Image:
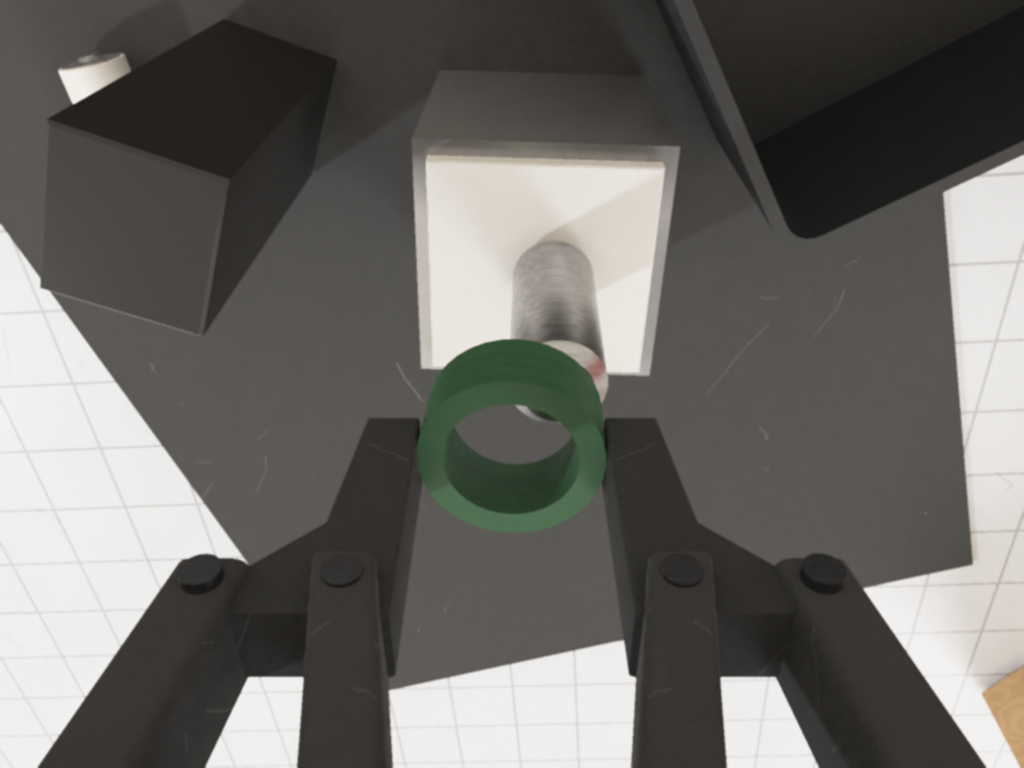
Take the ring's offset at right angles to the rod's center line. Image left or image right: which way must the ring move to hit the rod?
Image right
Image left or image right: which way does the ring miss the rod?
Image left
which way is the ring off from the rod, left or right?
left
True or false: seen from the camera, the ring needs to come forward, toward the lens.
True
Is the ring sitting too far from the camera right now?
Yes
